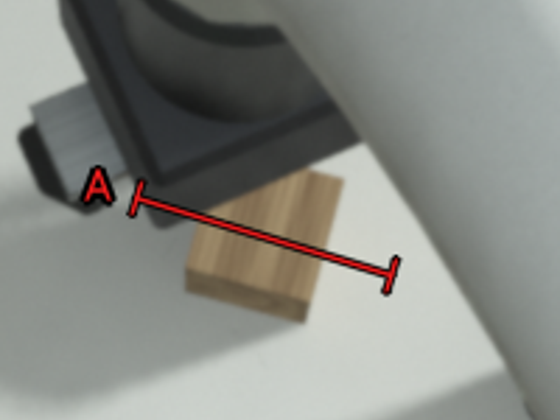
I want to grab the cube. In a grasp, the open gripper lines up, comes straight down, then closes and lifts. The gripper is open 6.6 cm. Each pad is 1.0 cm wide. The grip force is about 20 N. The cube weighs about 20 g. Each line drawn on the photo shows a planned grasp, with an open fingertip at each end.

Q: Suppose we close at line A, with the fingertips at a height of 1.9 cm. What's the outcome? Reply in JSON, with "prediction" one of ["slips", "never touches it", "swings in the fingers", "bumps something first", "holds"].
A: {"prediction": "holds"}
